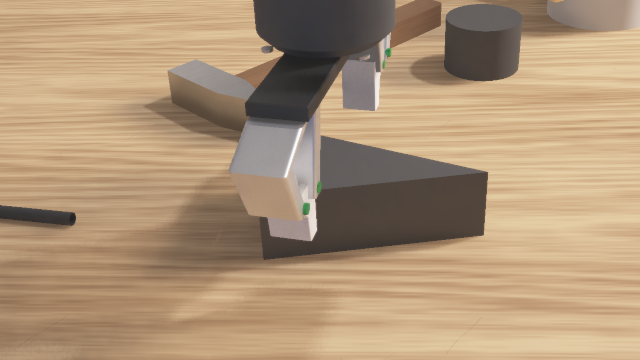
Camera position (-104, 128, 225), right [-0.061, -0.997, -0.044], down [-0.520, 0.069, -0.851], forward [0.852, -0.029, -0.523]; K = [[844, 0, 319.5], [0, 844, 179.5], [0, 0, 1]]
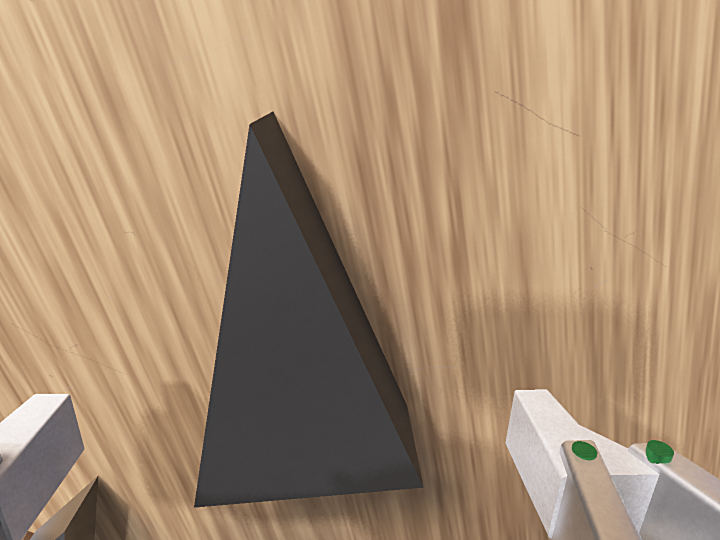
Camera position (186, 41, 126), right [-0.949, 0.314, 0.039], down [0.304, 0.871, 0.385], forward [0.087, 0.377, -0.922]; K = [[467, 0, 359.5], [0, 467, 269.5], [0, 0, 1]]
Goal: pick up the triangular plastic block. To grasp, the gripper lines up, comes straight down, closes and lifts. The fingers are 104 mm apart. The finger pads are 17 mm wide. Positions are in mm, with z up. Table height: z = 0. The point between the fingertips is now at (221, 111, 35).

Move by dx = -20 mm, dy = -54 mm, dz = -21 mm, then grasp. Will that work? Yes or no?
Yes
